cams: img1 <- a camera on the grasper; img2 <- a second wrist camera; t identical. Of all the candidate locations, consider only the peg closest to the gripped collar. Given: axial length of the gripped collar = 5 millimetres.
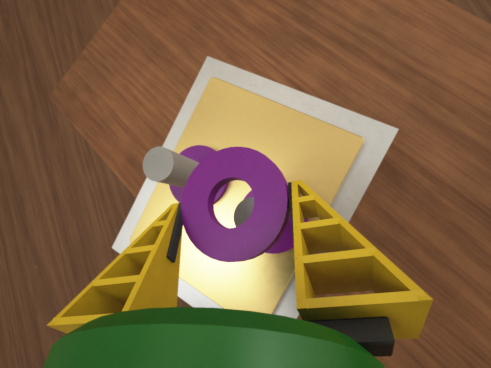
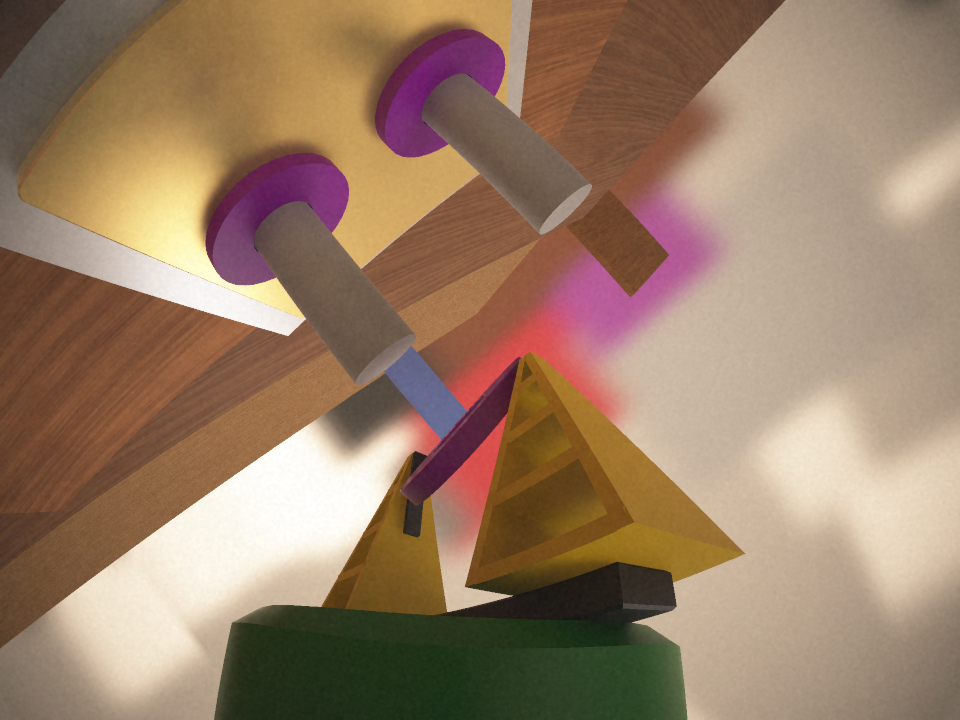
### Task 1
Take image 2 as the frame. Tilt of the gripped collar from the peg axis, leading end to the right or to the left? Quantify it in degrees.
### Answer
Left, 8°

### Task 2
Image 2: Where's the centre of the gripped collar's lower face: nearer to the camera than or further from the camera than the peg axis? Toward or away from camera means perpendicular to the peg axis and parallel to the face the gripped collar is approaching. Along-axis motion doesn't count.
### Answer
Further

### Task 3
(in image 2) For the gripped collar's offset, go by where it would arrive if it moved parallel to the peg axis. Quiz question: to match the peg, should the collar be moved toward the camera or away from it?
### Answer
Toward it

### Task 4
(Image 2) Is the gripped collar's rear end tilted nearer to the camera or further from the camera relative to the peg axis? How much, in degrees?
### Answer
Further, 1°

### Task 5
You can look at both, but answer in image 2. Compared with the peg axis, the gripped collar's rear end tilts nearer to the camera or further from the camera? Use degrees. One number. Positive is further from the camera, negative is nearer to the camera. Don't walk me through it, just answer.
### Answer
1
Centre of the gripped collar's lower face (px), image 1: x=235, y=204
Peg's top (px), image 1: x=252, y=217
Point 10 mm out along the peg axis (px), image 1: x=247, y=217
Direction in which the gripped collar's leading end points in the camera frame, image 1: [0.39, 0.19, 0.90]
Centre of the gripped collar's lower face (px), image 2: x=459, y=423
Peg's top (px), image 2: x=386, y=360
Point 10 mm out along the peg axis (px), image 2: x=411, y=390
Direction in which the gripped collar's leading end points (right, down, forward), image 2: [-0.75, -0.66, 0.04]
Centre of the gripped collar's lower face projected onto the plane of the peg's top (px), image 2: x=399, y=352
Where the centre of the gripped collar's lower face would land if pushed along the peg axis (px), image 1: x=250, y=206

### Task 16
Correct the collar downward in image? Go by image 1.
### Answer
Yes

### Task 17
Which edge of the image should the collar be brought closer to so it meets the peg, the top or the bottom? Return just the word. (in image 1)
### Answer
bottom
